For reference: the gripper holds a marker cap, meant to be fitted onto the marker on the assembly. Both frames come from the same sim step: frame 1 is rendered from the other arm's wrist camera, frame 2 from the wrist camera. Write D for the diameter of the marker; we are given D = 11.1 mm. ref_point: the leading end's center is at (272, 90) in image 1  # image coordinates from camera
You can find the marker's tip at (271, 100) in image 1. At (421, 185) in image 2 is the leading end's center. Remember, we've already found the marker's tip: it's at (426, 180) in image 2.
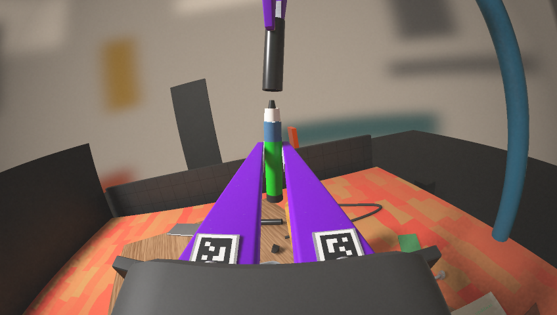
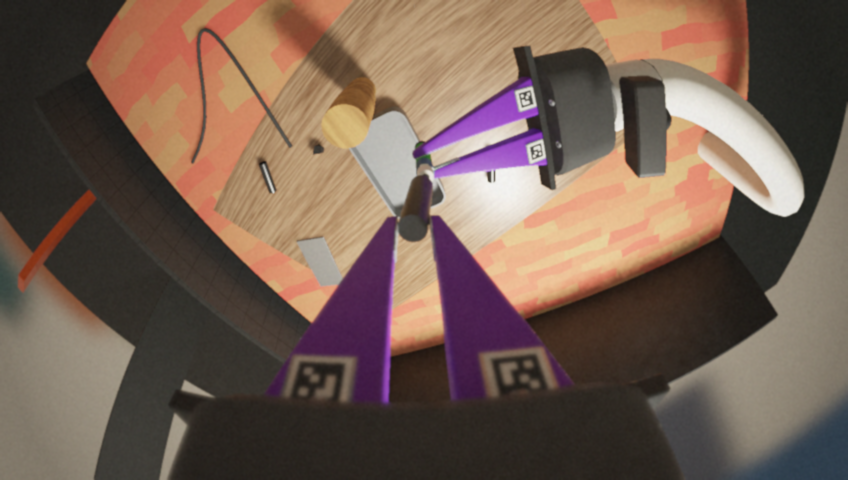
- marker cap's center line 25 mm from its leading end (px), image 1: (273, 56)
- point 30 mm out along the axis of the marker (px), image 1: (270, 57)
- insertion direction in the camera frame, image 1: [0.03, 0.96, 0.28]
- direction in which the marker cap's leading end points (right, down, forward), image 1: [-0.04, 0.98, 0.18]
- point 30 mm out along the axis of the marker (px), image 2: (428, 201)
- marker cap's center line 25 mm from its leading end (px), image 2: (417, 202)
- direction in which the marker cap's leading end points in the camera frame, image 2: [0.08, -0.52, 0.85]
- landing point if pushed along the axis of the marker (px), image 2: (421, 181)
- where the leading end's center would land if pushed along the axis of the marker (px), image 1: (272, 100)
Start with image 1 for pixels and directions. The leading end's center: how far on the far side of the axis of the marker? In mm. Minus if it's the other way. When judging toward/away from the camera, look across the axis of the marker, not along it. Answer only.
+3
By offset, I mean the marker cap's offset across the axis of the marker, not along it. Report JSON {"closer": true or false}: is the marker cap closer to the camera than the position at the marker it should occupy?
{"closer": false}
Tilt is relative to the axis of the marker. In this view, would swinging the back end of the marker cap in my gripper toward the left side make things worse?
No
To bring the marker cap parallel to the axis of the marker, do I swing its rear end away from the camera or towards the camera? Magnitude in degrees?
5.4° towards
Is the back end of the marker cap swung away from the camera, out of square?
Yes
